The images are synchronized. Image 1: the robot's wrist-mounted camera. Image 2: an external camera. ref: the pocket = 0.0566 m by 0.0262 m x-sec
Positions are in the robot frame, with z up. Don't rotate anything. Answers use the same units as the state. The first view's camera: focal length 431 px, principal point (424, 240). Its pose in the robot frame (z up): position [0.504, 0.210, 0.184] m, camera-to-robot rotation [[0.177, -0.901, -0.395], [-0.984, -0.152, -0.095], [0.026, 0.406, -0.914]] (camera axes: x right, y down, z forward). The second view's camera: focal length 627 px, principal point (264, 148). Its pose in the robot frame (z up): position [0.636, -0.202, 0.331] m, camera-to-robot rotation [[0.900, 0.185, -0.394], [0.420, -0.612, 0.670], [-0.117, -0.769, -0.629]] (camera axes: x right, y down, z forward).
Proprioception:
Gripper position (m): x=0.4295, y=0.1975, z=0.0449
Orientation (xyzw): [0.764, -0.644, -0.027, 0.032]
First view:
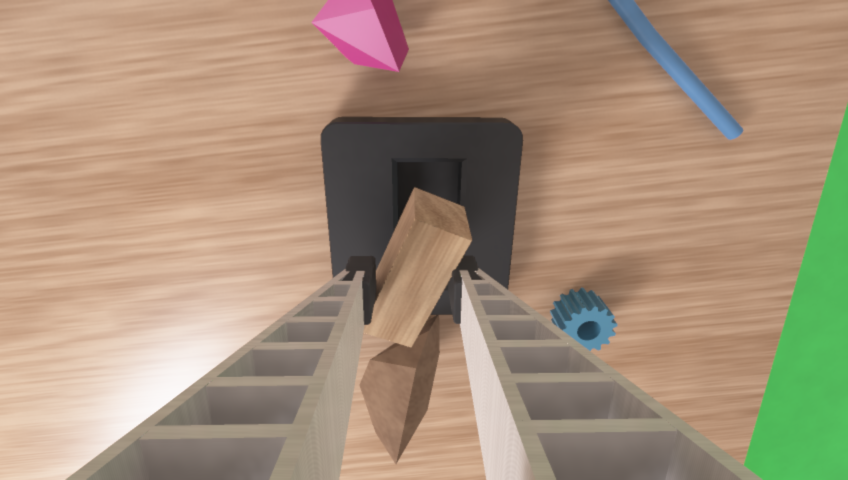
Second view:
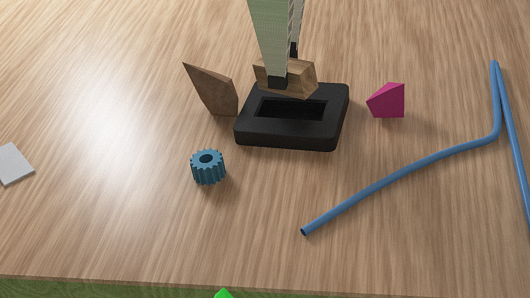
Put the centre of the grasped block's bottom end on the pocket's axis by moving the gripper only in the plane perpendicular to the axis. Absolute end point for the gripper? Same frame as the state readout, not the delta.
x=0.4334, y=0.1913, z=0.0449
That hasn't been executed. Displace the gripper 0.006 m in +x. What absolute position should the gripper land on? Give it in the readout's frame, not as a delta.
x=0.4355, y=0.1975, z=0.0449
